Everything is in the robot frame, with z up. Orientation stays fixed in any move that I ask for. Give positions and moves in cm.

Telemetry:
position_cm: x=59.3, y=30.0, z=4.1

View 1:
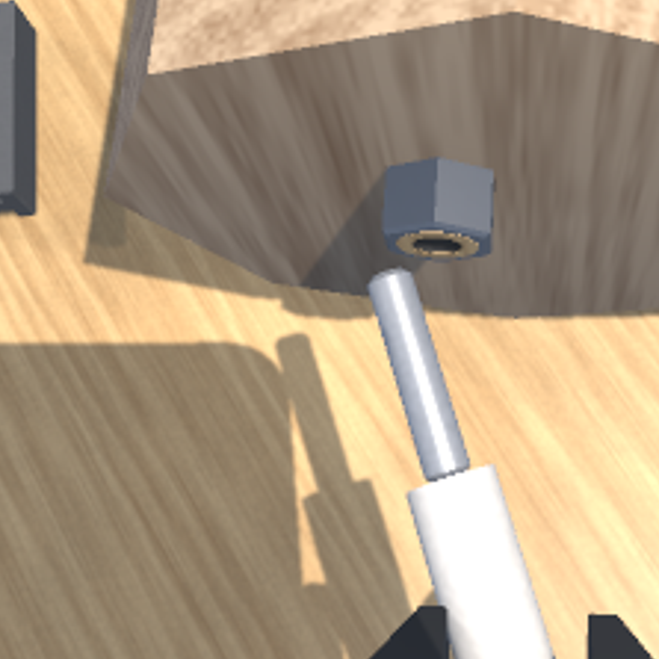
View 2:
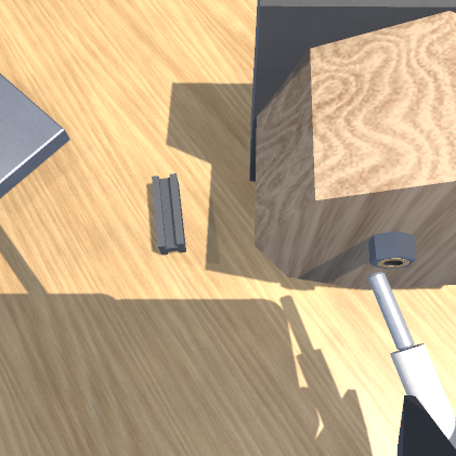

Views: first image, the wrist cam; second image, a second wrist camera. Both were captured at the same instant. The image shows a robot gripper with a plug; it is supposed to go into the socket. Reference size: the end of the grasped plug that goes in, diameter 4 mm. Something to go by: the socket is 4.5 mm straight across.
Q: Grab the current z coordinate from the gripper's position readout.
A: 4.1
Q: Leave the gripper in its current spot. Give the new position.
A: x=59.3, y=30.0, z=4.1
